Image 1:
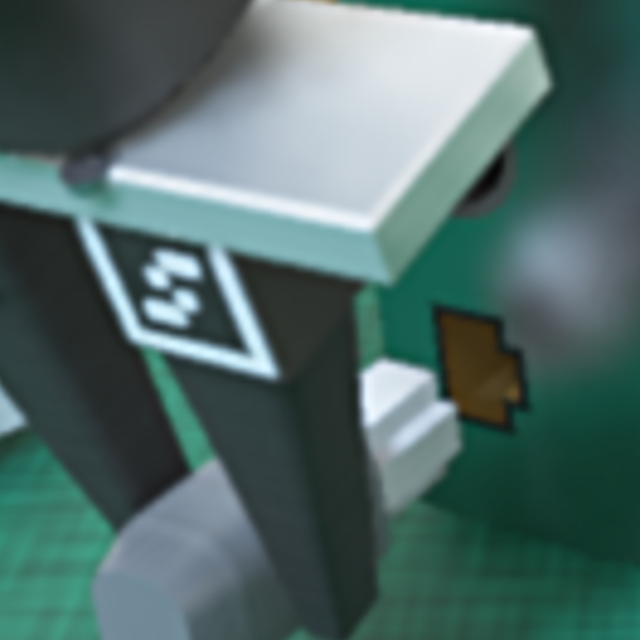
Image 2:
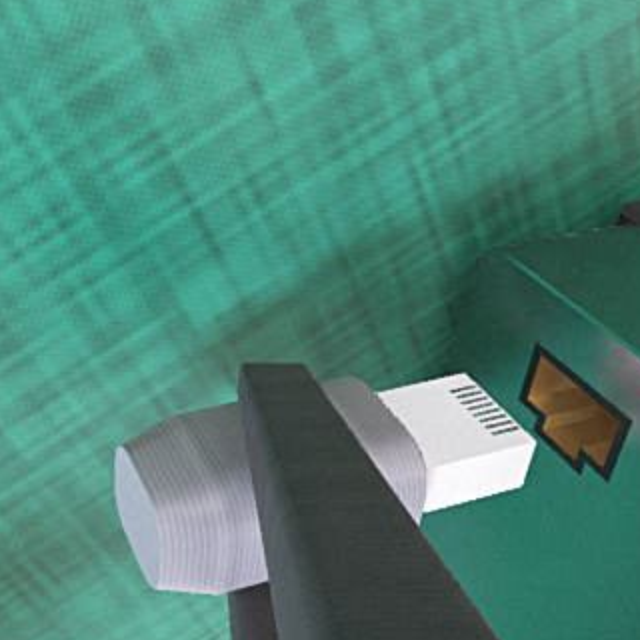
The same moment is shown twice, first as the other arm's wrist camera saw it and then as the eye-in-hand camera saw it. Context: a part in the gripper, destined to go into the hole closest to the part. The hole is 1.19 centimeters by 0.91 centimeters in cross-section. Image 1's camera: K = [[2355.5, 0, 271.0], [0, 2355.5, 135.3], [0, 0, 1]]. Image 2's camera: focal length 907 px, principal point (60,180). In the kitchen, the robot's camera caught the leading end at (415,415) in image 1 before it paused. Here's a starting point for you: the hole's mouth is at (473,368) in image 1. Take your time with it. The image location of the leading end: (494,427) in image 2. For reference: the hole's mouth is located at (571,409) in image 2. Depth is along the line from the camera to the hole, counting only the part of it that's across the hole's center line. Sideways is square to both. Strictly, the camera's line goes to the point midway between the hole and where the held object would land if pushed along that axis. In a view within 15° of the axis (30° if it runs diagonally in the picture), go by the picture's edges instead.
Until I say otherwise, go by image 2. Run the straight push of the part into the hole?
Yes. It's lined up and straight, so slide it straight in.
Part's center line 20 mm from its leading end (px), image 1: (299,509)
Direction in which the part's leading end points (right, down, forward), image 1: [0.61, -0.38, 0.70]
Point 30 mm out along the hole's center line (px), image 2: (346,464)
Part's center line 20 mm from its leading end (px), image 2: (339,465)
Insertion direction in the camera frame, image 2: [0.96, -0.14, 0.25]
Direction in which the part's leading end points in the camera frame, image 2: [0.96, -0.14, 0.25]
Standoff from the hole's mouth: 10.8 mm
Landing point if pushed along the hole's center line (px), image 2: (571,408)
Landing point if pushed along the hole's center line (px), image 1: (472,368)
